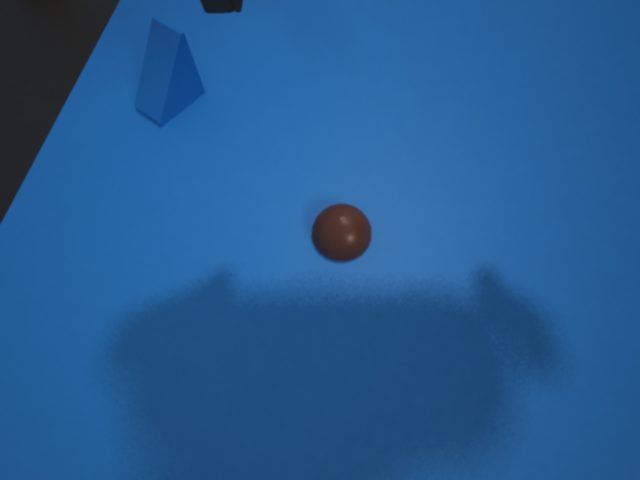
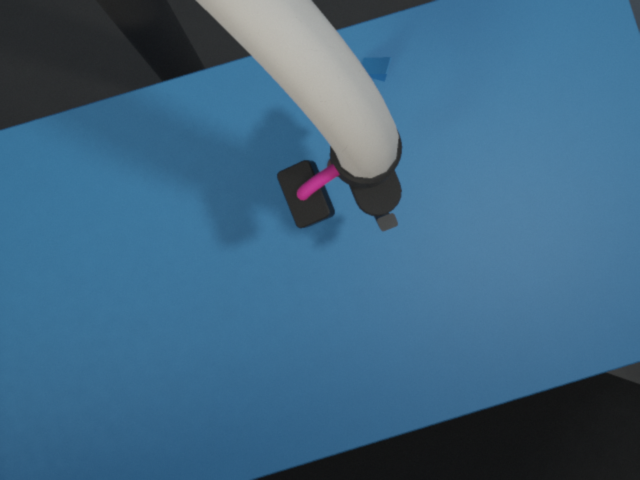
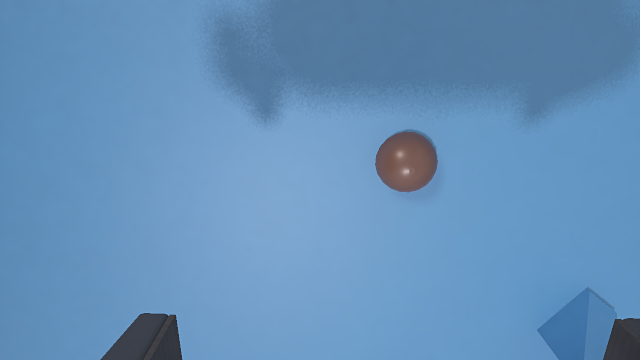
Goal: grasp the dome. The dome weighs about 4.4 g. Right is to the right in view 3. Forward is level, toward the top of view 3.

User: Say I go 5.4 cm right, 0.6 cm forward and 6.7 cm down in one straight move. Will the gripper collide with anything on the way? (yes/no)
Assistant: no
